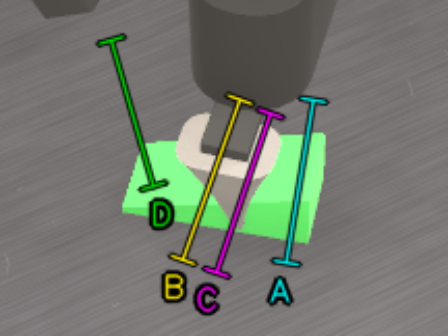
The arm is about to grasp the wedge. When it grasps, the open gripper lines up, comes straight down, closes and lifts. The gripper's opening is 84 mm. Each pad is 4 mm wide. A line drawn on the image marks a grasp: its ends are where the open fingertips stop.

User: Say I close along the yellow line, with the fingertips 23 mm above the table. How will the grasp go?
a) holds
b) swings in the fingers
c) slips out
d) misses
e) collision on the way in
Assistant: d
